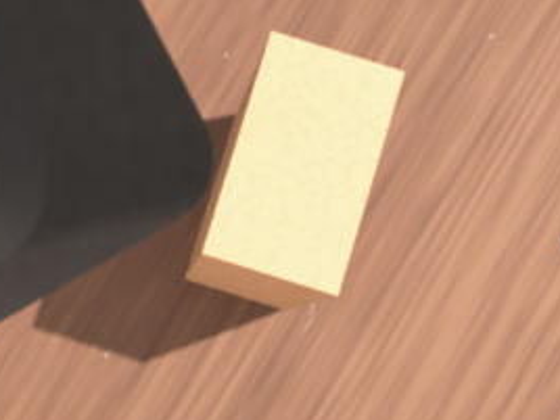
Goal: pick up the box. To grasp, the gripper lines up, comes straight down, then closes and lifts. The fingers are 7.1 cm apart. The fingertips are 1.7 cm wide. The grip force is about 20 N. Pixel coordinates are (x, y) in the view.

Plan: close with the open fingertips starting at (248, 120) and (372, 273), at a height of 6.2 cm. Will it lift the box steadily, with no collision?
No
